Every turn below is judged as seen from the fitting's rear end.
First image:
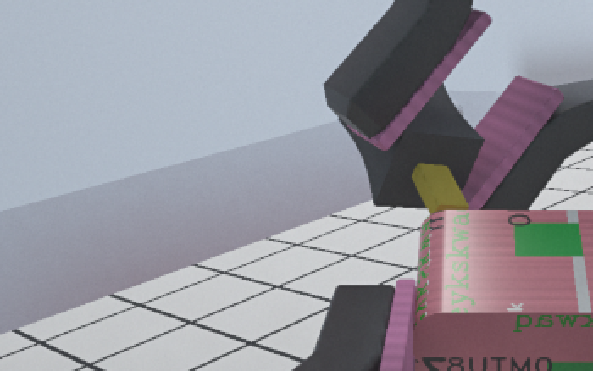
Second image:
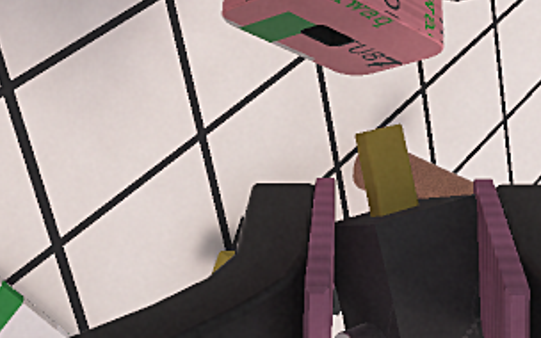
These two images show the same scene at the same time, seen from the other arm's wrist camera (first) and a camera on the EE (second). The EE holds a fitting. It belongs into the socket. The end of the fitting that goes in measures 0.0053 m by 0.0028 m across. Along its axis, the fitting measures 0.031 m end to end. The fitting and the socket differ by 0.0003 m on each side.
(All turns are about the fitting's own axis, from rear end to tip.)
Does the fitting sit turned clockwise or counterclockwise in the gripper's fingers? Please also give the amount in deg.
Clockwise, 30 degrees
